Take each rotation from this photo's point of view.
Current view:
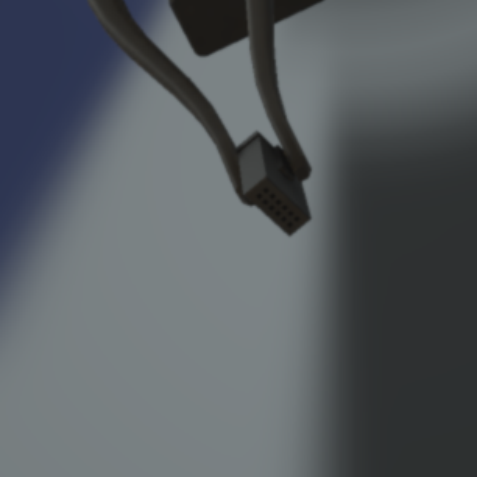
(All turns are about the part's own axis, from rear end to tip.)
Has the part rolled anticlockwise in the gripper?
Yes
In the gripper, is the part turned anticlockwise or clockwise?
Anticlockwise
